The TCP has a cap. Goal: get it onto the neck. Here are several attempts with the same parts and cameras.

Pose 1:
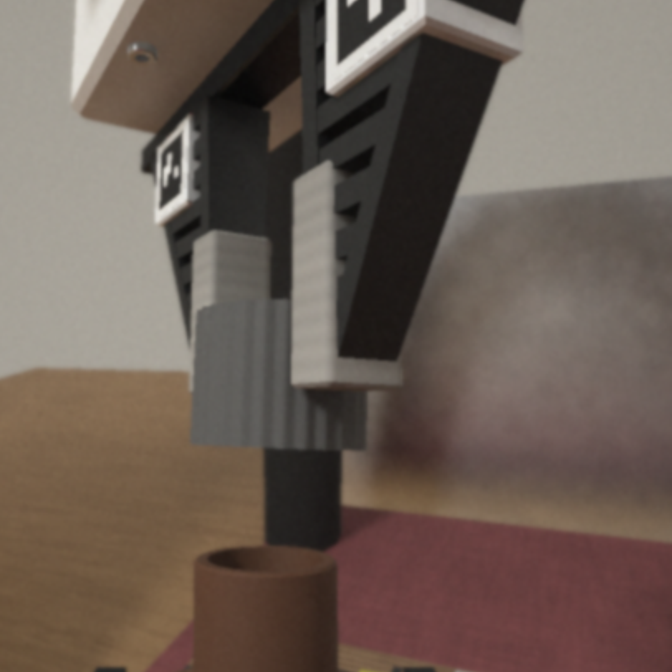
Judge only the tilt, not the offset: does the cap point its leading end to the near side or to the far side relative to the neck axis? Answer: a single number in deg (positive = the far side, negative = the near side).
-2

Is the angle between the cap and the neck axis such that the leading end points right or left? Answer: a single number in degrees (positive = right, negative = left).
-2

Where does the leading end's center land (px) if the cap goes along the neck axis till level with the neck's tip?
(278, 557)

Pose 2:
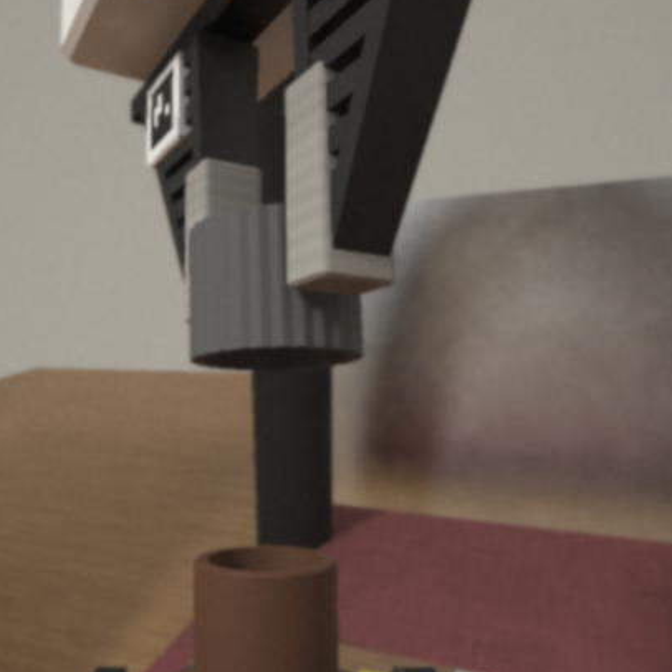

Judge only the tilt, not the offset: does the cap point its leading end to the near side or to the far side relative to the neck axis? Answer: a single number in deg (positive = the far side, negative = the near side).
-3

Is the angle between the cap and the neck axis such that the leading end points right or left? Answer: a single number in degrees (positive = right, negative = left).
1

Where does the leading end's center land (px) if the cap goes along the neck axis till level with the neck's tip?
(277, 557)

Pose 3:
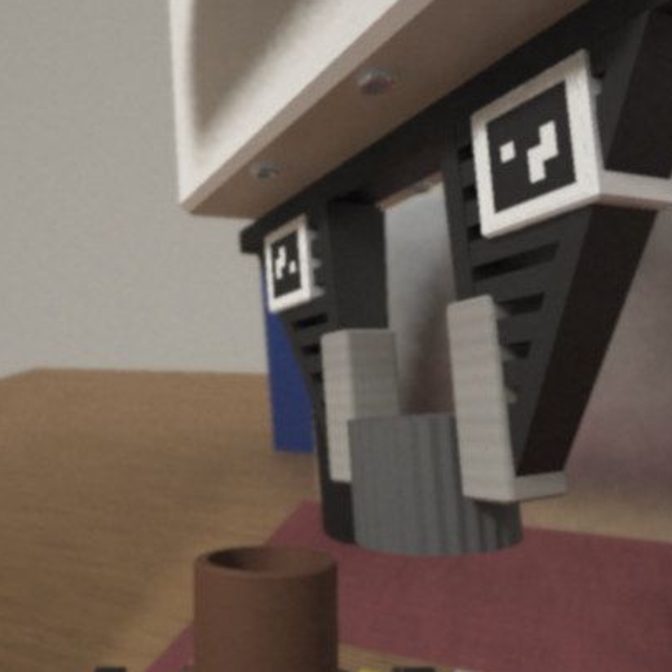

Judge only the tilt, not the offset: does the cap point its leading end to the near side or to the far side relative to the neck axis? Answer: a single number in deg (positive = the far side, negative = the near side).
2

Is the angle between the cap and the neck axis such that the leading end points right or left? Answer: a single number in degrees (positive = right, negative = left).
3

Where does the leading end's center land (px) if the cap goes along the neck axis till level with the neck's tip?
(436, 543)

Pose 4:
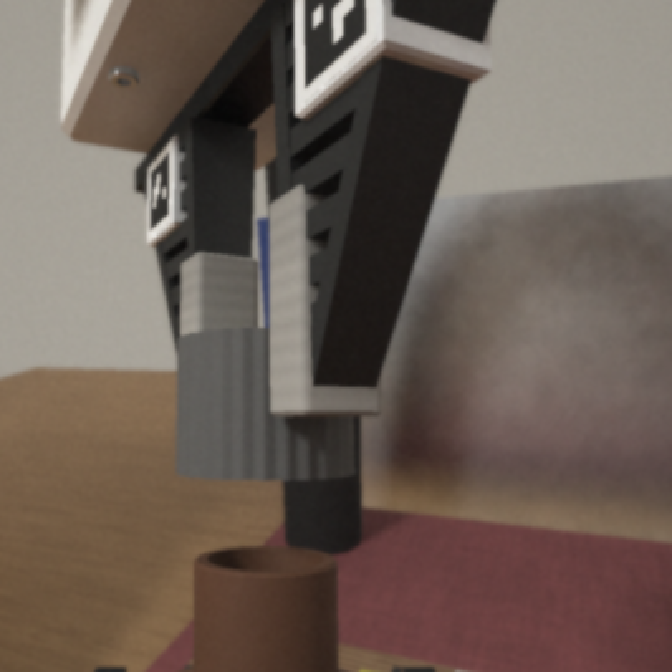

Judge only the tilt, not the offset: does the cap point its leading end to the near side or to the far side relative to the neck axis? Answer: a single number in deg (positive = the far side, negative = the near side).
0

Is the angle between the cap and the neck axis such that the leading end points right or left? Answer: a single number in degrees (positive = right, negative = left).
0

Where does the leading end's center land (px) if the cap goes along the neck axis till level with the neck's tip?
(265, 558)

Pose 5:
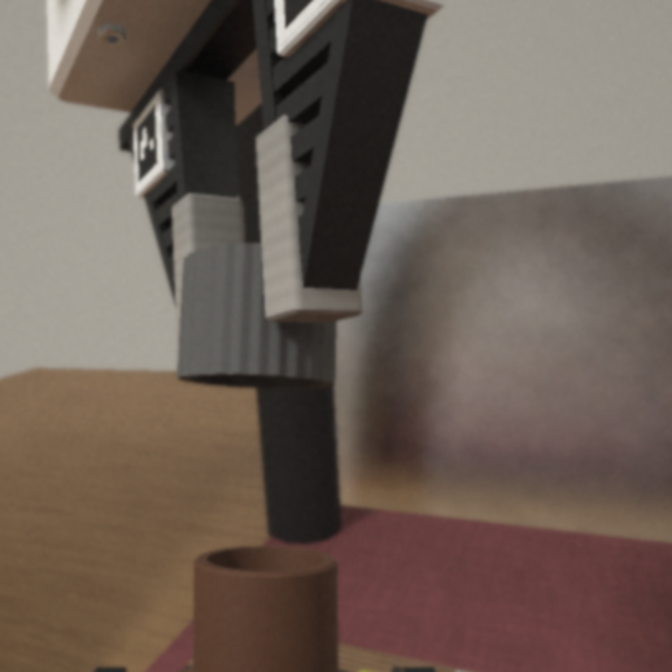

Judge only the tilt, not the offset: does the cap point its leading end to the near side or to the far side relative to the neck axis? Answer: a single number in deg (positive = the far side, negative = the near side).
-2

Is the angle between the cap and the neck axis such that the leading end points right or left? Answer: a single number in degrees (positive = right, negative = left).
-2

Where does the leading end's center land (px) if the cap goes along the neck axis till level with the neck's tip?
(256, 545)

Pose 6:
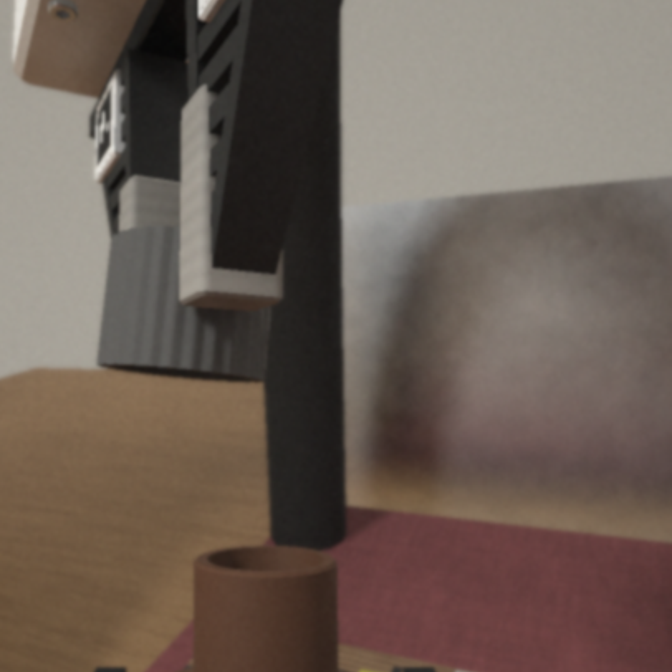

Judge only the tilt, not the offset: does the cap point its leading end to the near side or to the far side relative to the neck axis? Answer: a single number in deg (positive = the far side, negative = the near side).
0

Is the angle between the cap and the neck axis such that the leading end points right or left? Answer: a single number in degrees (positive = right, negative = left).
-5

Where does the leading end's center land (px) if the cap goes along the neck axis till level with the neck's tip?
(179, 552)

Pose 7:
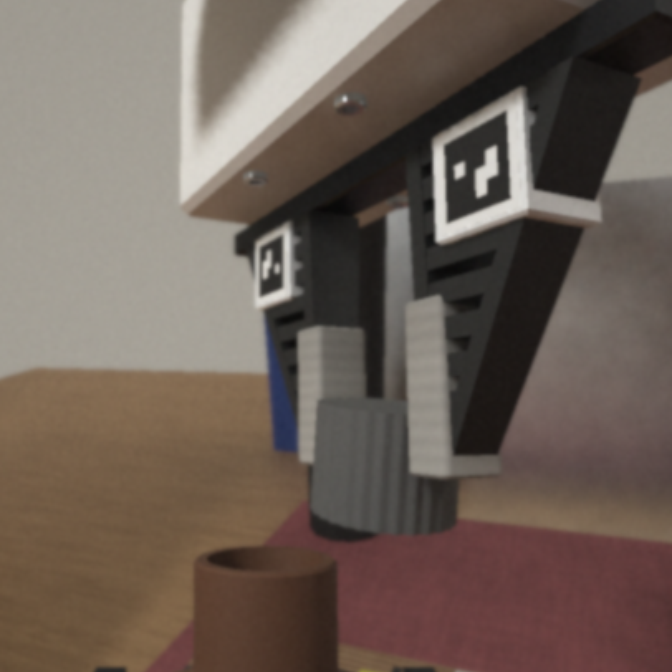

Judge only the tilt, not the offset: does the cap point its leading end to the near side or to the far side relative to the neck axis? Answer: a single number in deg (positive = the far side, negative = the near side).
7

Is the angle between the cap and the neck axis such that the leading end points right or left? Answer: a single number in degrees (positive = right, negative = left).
-4

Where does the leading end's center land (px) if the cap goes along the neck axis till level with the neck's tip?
(382, 530)

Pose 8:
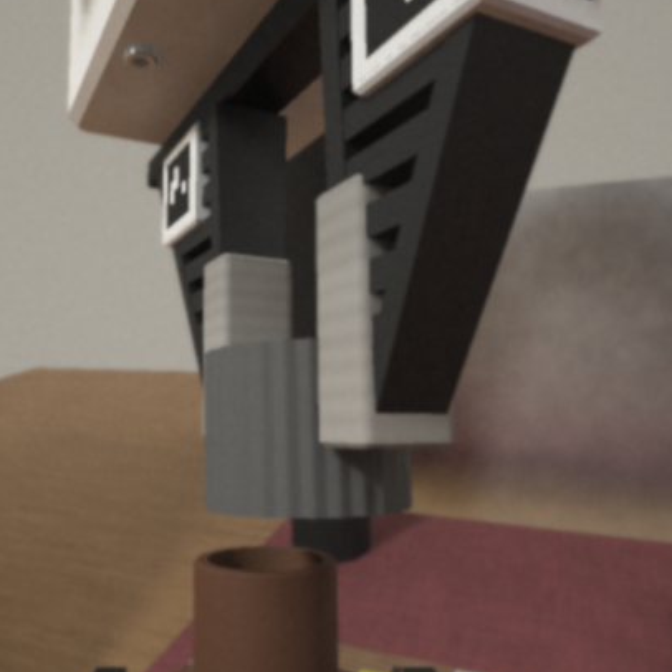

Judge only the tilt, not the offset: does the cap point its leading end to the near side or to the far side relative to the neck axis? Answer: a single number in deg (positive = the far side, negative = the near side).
-2

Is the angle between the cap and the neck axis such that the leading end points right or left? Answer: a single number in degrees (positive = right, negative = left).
1

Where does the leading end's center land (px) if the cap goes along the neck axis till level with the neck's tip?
(307, 578)
